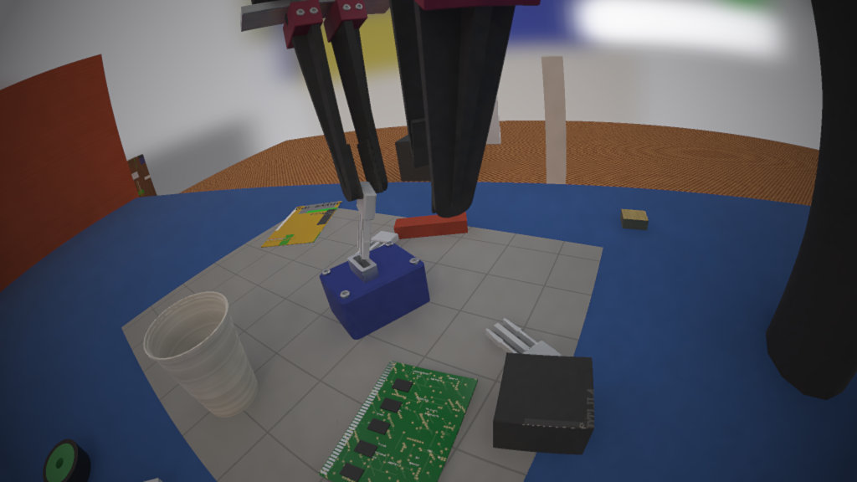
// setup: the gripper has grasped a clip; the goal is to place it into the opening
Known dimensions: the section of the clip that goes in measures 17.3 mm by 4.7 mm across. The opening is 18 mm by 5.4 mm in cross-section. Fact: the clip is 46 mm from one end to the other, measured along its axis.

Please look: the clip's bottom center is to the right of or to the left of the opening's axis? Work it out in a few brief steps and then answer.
Bottom at [363, 252], opening at [361, 261]
Gap along the axis ≈ 1.5 mm
Pushed straight in, it lands at [363, 254]
Its miss has a component of 3.7 px right
Scale that way ≈ 1.52 px/mm
Offset = 3.7 / 1.52 = 2.4 mm
So: right

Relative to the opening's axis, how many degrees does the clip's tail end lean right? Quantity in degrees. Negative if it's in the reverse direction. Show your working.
Bottom at [363, 252]
30 mm back along its center line: [365, 211]
If it were straight, that would be at [352, 211]
The difference has a component of 12.1 px right
At about 1.6 px/mm, that's 12.1 / 1.6 = 7.6 mm
Its tail end leans asin(7.6 / 30) = 15° that way, so its bottom points left
So: +15

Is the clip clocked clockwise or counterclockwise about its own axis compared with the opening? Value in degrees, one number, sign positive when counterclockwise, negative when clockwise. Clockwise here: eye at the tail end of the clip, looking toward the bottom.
-14

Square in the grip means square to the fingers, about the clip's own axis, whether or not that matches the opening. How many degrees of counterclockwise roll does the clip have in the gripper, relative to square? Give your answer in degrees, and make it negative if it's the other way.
-12

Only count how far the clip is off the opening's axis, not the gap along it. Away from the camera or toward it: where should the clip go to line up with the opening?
Toward it

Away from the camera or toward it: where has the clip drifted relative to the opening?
Away from it

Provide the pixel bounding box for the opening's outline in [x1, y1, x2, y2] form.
[352, 254, 371, 268]

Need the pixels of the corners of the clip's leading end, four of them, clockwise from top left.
[357, 246], [363, 246], [369, 258], [362, 259]

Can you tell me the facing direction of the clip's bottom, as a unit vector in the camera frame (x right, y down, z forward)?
[-0.14, 0.86, 0.49]

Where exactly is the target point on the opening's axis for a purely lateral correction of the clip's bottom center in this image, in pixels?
[361, 259]

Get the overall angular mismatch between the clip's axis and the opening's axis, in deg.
16
